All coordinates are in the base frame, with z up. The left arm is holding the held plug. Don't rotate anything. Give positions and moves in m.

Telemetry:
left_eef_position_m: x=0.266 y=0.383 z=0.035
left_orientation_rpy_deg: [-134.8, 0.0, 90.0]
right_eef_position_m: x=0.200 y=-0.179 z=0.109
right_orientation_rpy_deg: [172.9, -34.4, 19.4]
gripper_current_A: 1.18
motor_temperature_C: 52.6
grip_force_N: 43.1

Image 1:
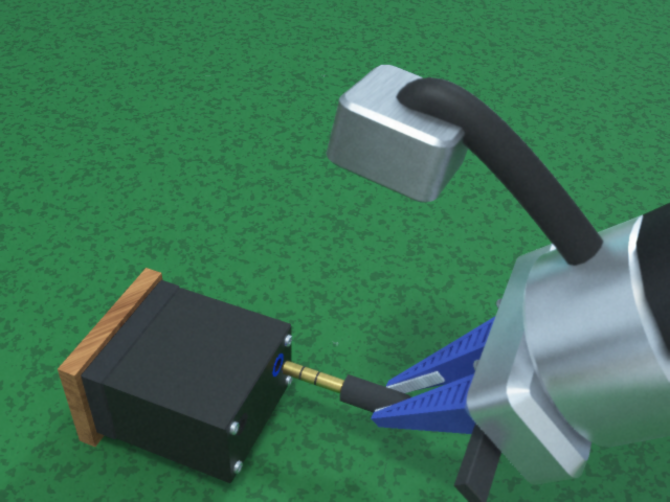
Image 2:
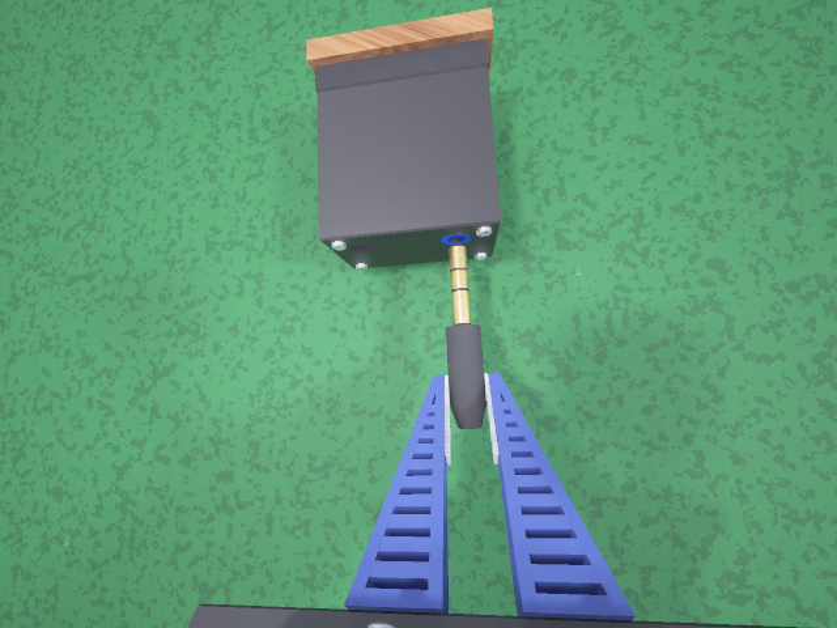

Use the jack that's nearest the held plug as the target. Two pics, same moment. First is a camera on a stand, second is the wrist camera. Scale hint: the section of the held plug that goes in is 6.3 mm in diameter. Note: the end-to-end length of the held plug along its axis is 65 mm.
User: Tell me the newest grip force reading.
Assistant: 43.1 N
